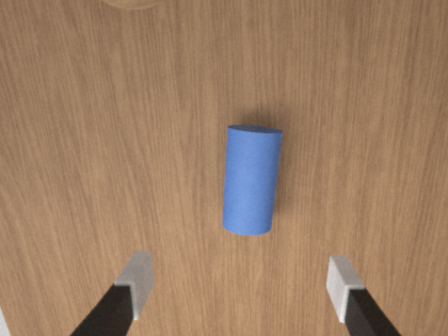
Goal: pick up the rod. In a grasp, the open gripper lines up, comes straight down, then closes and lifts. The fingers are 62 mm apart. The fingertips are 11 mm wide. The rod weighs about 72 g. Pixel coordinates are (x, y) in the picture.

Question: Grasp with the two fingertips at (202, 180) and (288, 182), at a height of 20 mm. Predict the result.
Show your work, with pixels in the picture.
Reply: Way in: clear.
The fingers overlap it by 18 mm from their tips.
Width at the pads: 37 mm
Once gripped, the pads press on it about 5° from head-on.
Weight: about 72 g
Center of mass: (250, 179), 2 mm horizontally from the middle of where it's gripped
The pads can hold that.
Answer: It's held firmly, and lifts cleanly.
